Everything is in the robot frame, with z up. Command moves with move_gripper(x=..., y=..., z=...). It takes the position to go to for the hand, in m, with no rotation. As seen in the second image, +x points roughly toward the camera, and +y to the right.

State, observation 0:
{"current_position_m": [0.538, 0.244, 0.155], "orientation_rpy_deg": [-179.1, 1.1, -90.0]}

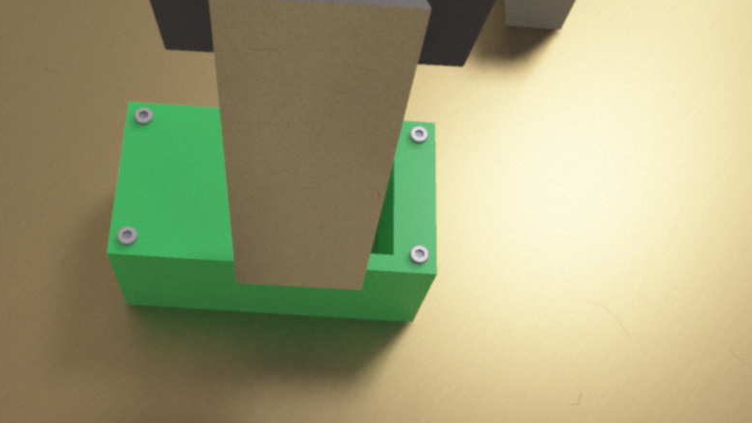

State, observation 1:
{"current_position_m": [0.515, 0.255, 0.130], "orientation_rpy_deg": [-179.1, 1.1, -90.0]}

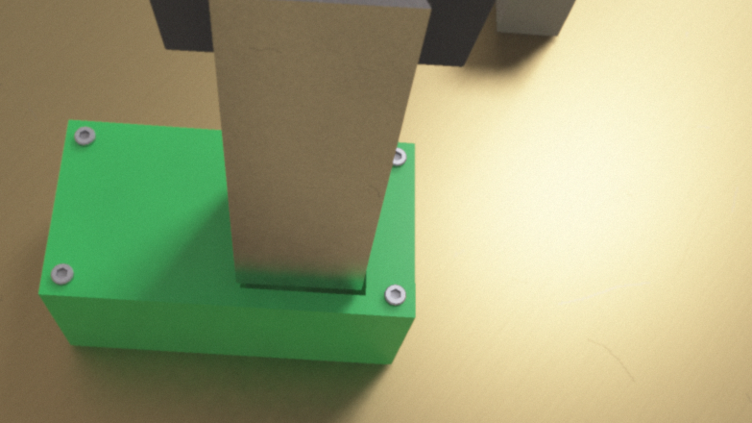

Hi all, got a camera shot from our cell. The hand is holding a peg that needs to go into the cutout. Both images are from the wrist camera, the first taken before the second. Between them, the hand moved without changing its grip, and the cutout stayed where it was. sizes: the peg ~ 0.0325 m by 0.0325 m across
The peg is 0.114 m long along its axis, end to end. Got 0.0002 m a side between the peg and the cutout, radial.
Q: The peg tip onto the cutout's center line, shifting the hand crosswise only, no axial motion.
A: move_gripper(x=0.515, y=0.256, z=0.130)
